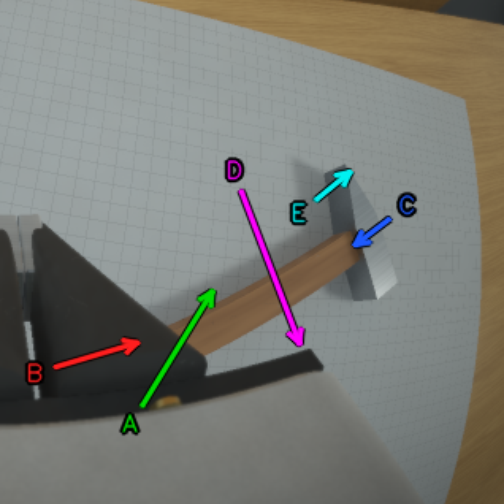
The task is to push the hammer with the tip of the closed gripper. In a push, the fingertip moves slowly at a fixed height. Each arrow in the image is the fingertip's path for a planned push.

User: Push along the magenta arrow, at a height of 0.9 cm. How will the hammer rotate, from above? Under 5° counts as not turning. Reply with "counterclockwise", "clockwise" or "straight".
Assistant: counterclockwise
